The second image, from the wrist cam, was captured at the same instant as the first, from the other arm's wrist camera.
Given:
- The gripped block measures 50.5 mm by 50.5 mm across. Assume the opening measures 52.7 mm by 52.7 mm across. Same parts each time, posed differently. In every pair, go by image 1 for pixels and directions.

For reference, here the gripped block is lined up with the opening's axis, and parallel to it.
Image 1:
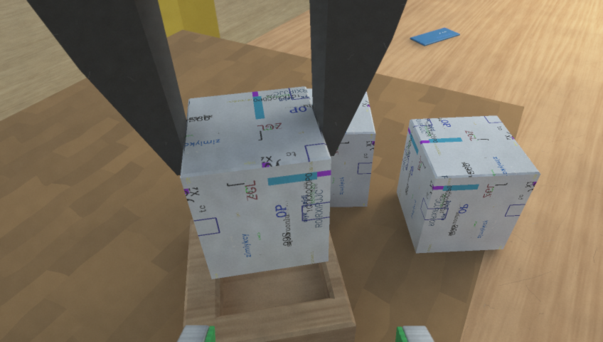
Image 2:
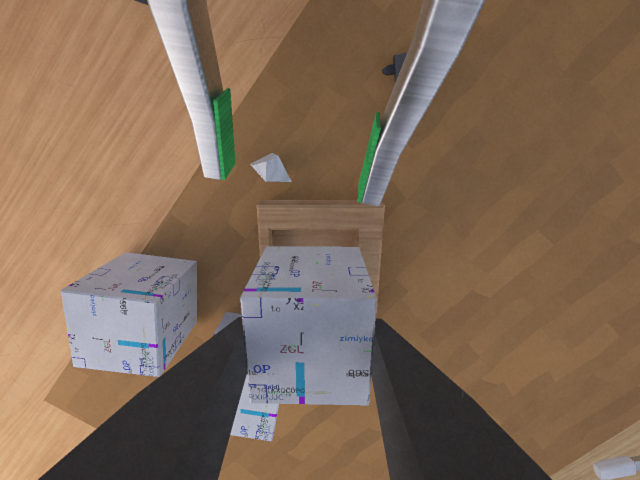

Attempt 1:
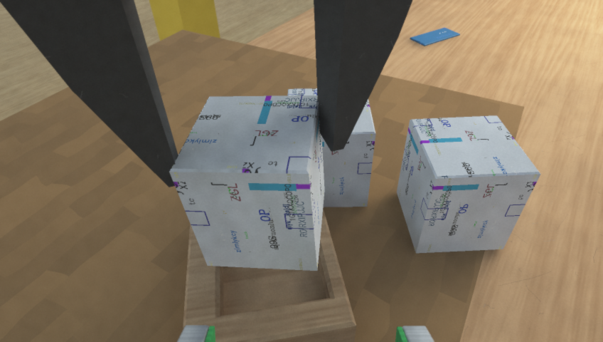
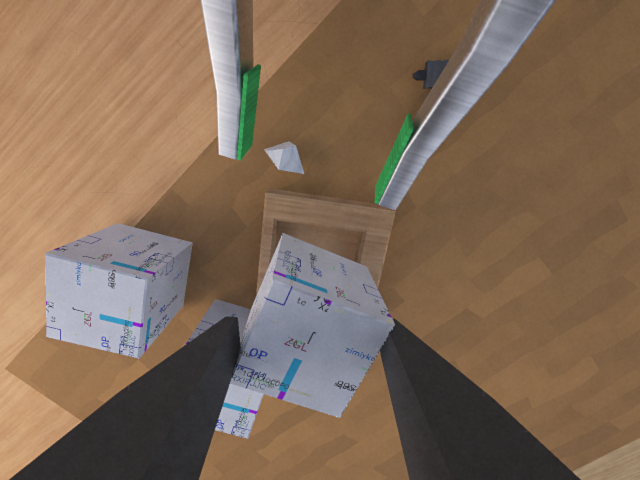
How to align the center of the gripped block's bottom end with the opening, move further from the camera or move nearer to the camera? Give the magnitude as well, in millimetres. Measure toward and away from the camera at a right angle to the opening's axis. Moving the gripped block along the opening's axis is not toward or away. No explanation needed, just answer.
4.6 mm nearer

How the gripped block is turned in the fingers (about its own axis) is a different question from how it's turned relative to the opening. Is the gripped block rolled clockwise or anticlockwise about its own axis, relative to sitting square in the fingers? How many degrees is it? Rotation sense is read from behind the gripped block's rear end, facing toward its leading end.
24° clockwise

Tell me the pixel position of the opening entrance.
(269, 259)

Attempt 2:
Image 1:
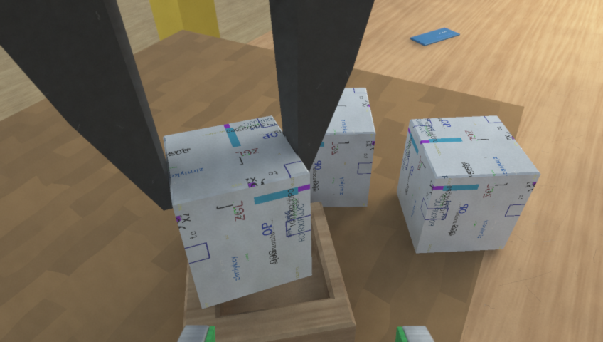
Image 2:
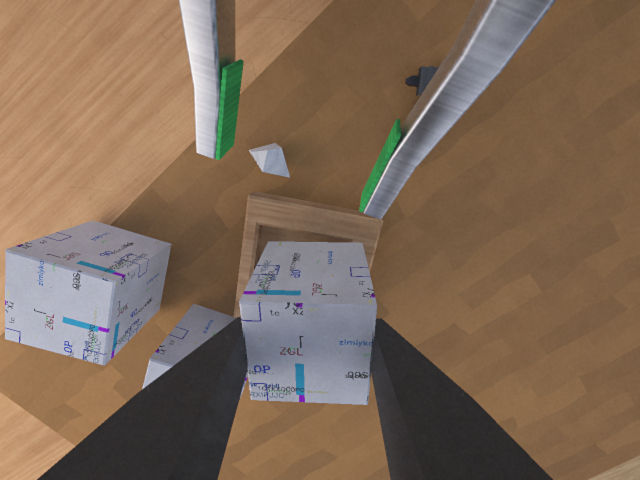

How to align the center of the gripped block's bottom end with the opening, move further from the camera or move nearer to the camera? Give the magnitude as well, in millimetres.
1.9 mm further

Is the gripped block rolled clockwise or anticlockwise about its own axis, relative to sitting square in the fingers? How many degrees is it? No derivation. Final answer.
0°

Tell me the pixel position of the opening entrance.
(269, 259)
